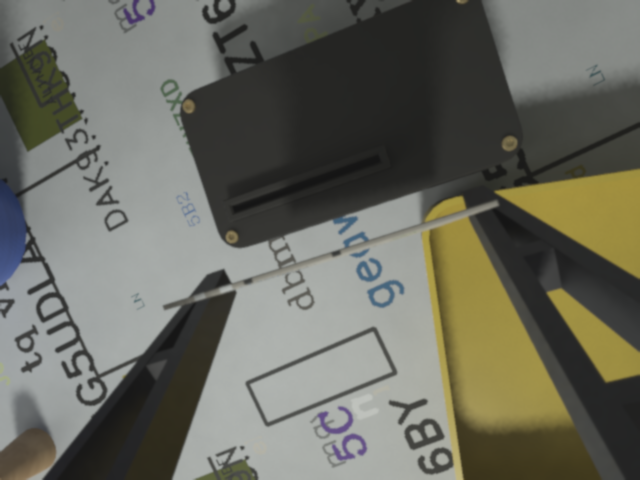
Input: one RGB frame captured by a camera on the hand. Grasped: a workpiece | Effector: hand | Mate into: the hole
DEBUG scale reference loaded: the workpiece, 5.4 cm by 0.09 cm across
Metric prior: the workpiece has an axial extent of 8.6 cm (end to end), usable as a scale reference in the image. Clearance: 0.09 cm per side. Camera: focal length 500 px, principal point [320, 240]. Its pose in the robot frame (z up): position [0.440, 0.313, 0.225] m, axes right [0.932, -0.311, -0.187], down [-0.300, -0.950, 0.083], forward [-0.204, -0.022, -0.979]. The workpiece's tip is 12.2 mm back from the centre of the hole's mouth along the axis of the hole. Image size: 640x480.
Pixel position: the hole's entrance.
[303, 184]
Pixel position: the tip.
[356, 250]
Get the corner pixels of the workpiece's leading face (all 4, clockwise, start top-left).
[282, 272], [433, 225], [434, 227], [283, 275]
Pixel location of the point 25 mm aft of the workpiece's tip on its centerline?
[351, 251]
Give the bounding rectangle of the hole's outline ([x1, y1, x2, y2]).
[231, 154, 380, 212]
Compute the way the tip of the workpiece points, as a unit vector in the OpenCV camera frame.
[0.13, 0.01, 0.99]
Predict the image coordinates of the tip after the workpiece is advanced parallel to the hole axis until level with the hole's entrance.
[360, 247]
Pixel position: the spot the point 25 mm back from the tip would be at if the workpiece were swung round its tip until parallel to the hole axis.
[346, 260]
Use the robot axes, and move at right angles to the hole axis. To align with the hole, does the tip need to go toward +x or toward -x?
-x
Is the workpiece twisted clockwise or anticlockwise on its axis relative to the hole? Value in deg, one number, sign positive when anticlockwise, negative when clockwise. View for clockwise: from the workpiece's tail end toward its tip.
0
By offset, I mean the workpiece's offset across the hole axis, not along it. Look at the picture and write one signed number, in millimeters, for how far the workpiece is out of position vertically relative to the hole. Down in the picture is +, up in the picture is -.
+21.7 mm
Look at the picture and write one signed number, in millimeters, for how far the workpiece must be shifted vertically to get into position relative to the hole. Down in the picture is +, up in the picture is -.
-21.7 mm
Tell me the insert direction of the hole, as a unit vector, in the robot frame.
[0.00, 0.00, -1.00]
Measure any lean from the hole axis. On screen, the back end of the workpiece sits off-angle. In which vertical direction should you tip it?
Down
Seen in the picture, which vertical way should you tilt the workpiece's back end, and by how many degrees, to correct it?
Down, 5°
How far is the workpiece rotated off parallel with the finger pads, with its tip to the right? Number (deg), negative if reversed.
-5
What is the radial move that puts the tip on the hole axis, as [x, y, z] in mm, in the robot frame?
[-12.4, 27.0, 0.0]
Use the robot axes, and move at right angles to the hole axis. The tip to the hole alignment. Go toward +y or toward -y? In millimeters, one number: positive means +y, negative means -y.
27.0
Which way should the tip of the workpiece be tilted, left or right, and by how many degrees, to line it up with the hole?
Right, 3 degrees
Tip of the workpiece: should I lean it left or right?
Right.
